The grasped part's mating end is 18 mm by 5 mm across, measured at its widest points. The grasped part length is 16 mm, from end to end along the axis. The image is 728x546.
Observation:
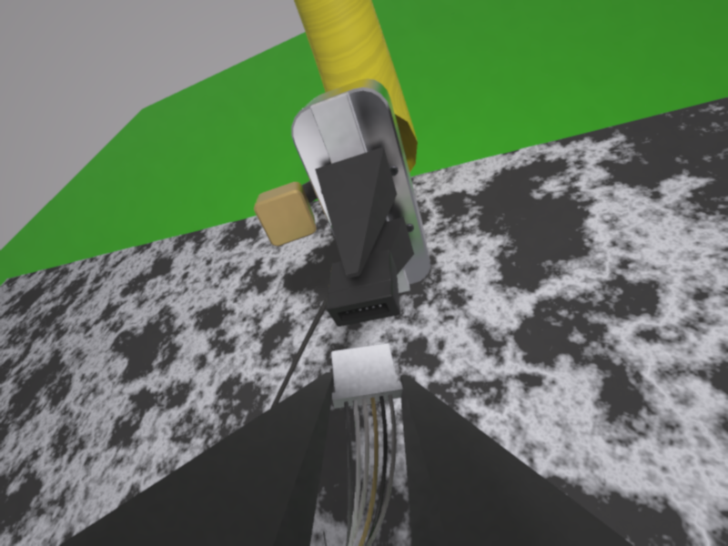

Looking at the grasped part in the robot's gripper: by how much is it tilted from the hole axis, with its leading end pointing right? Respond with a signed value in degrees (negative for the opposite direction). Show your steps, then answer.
Leading end at (360, 351)
10 mm back along its center line: (365, 380)
If it were straight, that would be at (359, 380)
The difference has a component of 5.5 px right
At about 3.41 px/mm, that's 5.5 / 3.41 = 1.6 mm
Its back end leans asin(1.6 / 10) = 9° that way, so its leading end points left
So: -9
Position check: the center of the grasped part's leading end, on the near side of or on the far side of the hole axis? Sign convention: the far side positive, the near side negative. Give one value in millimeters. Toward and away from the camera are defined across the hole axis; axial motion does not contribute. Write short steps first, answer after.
Leading end at (360, 351), hole at (363, 312)
Gap along the axis ≈ 17.1 mm
Pushed straight in, it lands at (361, 309)
Its miss has a component of 3.3 px to the near side
Scale that way ≈ 1.8 px/mm
Offset = 3.3 / 1.8 = 1.8 mm
So: -1.8
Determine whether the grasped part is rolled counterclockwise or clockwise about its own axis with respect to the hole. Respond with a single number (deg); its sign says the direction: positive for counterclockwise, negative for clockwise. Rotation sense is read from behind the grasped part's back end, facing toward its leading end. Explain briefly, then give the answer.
Across its leading end, its midline runs from (332, 355) to (388, 347)
Matched to the hole, that would run from (334, 359) to (387, 342)
So it's rolled about 17° clockwise
So: -17
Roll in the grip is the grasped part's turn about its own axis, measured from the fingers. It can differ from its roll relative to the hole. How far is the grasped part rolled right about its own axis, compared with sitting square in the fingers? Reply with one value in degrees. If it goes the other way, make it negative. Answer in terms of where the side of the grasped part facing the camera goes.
-3
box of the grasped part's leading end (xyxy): [331, 342, 388, 359]
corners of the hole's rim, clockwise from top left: (336, 312), (386, 302), (390, 311), (342, 321)
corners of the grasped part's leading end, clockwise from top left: (331, 351), (388, 342), (388, 351), (332, 359)
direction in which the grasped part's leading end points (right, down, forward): [-0.15, -0.69, 0.71]
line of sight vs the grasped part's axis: 58°
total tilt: 9°
